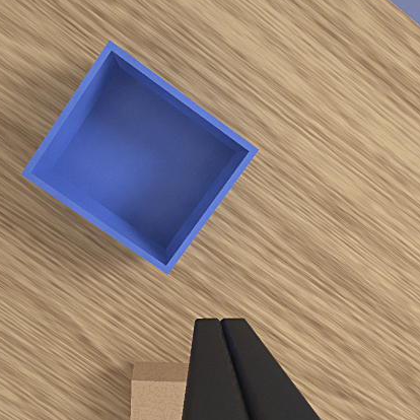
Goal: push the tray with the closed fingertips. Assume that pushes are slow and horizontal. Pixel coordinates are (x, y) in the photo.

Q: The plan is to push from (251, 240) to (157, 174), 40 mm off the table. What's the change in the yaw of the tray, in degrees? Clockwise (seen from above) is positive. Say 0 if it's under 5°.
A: 0
